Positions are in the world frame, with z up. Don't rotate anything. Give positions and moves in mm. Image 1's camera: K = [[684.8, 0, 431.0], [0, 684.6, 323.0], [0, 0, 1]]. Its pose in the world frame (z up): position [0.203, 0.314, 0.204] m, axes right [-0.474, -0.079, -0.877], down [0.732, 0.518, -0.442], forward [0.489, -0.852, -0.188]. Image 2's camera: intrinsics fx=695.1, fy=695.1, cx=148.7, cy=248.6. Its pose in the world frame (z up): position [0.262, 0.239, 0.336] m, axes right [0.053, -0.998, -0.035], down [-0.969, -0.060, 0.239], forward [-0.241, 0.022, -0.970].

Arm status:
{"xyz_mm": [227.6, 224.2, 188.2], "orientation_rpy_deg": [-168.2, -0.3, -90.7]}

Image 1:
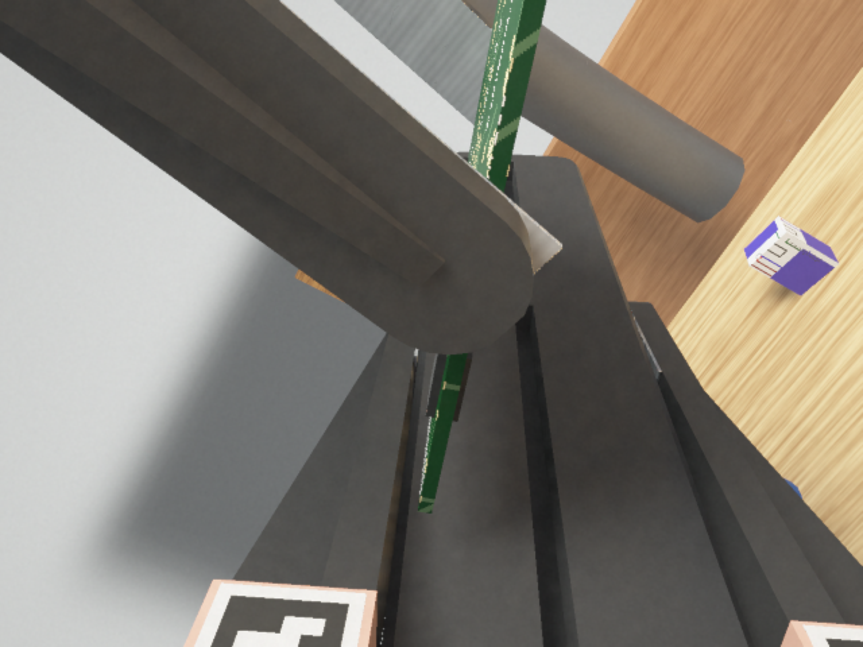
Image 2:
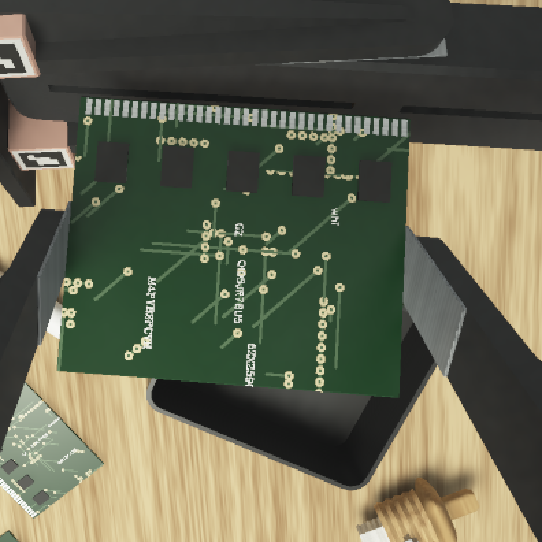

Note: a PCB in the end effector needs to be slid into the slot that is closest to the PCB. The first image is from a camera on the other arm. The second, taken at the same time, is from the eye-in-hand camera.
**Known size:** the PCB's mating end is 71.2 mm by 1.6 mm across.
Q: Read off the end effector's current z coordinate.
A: 188.2
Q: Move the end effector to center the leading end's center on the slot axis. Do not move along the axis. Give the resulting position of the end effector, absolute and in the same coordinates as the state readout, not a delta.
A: [221.1, 233.4, 174.8]
